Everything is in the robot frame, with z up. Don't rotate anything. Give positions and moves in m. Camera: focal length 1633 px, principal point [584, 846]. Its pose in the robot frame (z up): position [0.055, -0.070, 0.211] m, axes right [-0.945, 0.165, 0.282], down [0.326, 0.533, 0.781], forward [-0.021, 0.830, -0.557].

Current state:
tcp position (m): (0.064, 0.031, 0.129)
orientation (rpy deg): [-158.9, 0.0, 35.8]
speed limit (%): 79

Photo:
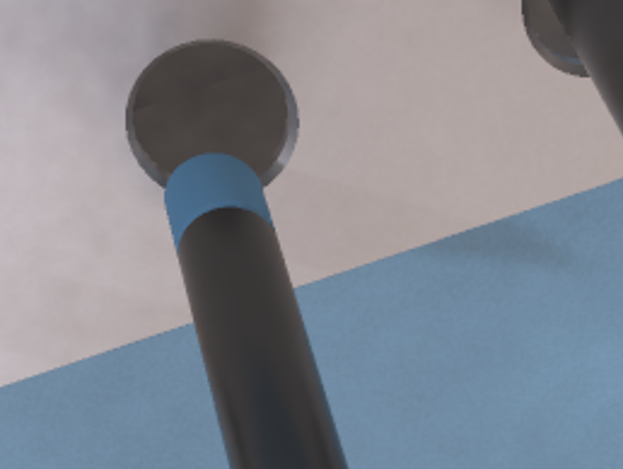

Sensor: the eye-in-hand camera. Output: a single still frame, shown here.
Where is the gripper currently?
(0.064, 0.031, 0.129)
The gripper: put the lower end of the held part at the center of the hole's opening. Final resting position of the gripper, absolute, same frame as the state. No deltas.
(0.061, 0.024, 0.129)
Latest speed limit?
79%
